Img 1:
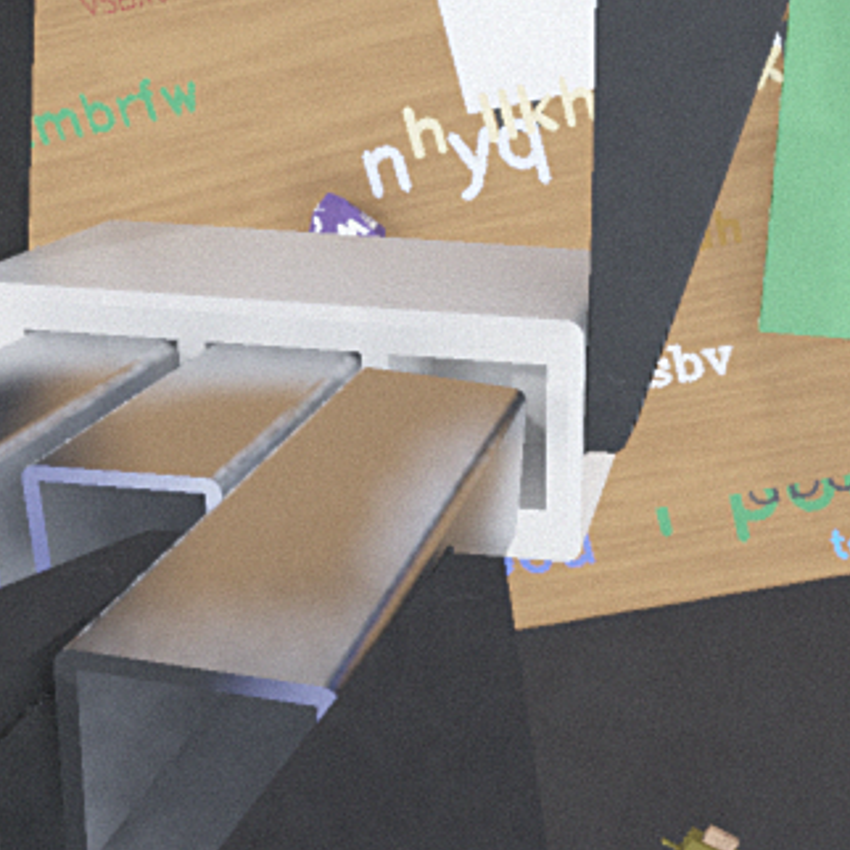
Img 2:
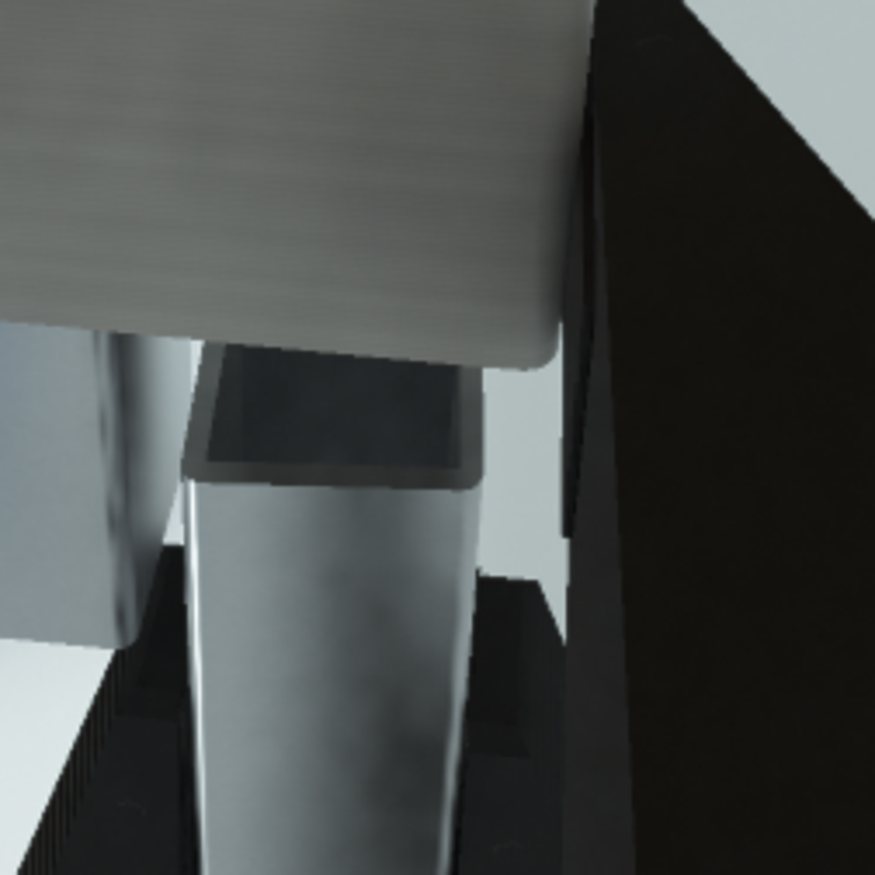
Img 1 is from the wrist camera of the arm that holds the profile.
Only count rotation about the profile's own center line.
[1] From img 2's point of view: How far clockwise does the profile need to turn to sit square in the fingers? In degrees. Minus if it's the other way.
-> 4.4
